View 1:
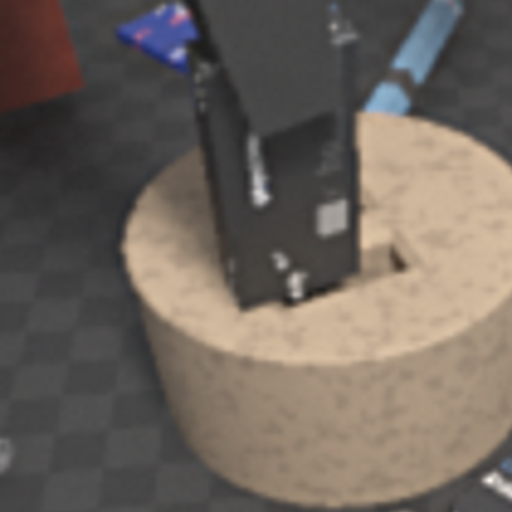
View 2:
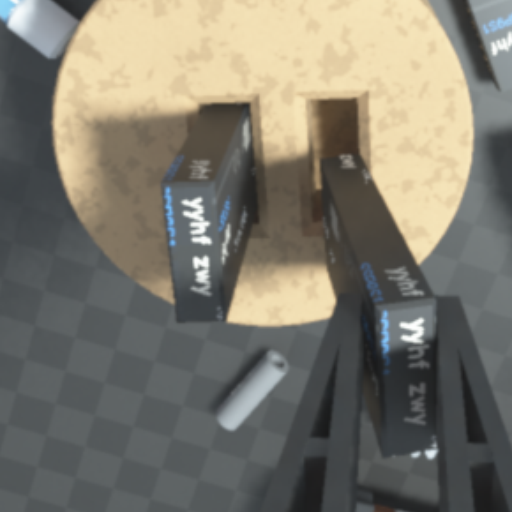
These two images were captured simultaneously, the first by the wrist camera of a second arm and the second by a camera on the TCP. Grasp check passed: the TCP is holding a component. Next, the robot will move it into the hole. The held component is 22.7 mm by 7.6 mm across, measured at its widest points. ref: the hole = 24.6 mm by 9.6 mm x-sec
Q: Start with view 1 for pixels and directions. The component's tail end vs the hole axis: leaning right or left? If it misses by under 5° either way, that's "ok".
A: ok
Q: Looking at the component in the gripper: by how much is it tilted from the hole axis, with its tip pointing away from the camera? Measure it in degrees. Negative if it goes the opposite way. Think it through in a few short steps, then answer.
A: If it were straight, the component would be seen about 51° from end-on
It's seen about 41° from end-on
Its tail end leans 51 - 41 = 10° towards the camera, so its tip points away from the camera
Answer: 10
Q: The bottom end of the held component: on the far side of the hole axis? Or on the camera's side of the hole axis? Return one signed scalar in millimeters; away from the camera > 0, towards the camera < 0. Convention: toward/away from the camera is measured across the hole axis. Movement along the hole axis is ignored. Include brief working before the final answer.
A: View 1: tip at [294, 280], hole at [338, 266]
View 2: tip at [342, 211], hole at [334, 165]
Let g be the gap along the axis, d the offset away from view 1's camera, and s the offset to the right in view 1
s ≈ -8.2 mm
In view 1 it looks -1.9 mm out along the axis: 0.78 g + 0.63 d + 0.02 s = -1.9
In view 2 it looks 2.0 mm across the axis (right is positive): -0.98 d + 0.21 s = 2.0
Solving: g = 0.8 mm, d = -3.8 mm
Answer: -3.8
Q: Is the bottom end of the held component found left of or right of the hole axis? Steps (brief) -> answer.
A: Tip at [294, 280], hole at [338, 266]
Gap along the axis ≈ 0.8 mm
Pushed straight in, it lands at [294, 284]
Its miss has a component of 46.3 px left
Scale that way ≈ 5.63 px/mm
Offset = 46.3 / 5.63 = 8.2 mm
Answer: left
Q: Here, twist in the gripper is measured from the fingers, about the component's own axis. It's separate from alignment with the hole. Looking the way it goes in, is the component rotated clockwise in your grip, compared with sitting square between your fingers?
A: No
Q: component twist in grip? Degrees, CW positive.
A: -2°
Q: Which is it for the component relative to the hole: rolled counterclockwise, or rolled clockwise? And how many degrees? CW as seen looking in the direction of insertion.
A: counterclockwise, 1°
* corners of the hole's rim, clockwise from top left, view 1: [264, 270], [389, 232], [411, 261], [284, 301]
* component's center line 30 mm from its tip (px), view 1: [281, 152]
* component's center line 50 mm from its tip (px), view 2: [406, 376]
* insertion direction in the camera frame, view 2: [0.01, -0.27, 0.96]
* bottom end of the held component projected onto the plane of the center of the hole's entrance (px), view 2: [342, 209]
